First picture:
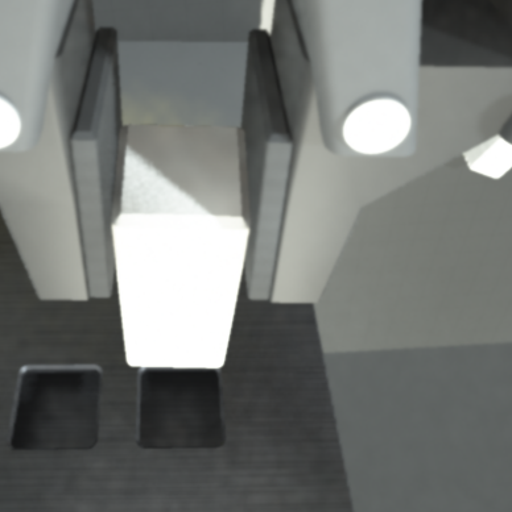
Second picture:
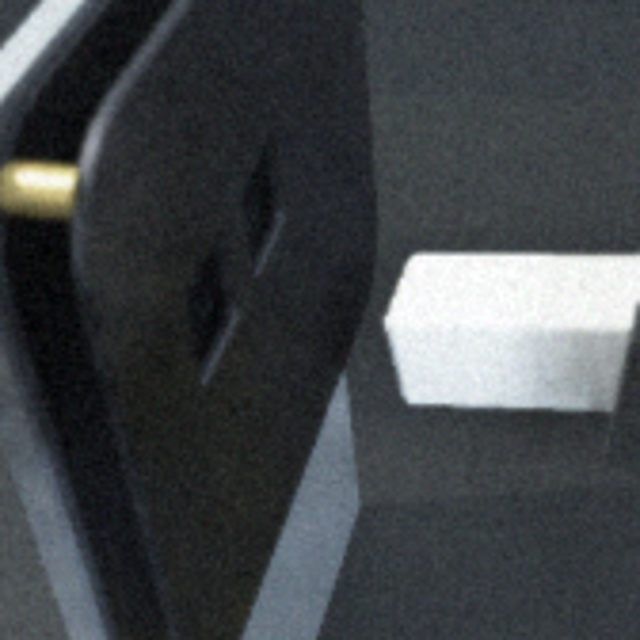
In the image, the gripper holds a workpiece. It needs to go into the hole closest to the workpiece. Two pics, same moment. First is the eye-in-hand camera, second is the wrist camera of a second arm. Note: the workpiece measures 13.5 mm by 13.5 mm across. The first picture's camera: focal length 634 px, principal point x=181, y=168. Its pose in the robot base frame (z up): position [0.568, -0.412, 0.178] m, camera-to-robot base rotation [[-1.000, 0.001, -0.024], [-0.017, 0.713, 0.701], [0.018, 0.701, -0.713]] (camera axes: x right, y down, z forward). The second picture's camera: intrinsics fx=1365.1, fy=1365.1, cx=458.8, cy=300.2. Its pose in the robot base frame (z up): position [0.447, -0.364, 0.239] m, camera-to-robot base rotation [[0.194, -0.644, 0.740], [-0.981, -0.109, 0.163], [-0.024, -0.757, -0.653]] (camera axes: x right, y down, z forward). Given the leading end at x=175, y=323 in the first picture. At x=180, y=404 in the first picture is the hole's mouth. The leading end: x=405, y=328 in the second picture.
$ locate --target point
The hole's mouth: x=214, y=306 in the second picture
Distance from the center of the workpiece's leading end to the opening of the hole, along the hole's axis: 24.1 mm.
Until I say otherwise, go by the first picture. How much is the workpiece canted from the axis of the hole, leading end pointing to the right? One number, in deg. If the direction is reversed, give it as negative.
-1

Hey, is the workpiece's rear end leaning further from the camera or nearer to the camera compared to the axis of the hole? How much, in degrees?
7 deg nearer

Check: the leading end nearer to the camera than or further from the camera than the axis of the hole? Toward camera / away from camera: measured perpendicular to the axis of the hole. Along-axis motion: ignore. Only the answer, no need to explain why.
Further

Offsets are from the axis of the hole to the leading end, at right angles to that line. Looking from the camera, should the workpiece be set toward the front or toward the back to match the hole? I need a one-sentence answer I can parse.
It should be set toward the front.

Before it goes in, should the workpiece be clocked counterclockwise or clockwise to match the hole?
counterclockwise

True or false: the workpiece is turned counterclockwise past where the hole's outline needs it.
False

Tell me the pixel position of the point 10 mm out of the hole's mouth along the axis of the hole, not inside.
x=181, y=376

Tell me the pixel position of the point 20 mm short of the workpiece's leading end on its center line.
x=178, y=254

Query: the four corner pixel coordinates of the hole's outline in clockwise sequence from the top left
x=140, y=367, x=218, y=366, x=223, y=444, x=138, y=445

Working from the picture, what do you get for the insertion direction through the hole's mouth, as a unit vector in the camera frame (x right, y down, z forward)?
[-0.02, 0.71, 0.70]

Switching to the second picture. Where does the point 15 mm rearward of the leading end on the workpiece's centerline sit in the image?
x=525, y=331

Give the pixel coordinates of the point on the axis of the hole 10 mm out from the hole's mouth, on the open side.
x=291, y=315

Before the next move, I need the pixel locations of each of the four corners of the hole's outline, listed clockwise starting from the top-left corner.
x=224, y=228, x=239, y=312, x=203, y=385, x=186, y=300

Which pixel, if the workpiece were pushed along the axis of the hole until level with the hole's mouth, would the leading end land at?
x=217, y=307

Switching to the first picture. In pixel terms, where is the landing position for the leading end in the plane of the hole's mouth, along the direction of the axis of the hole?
x=174, y=398
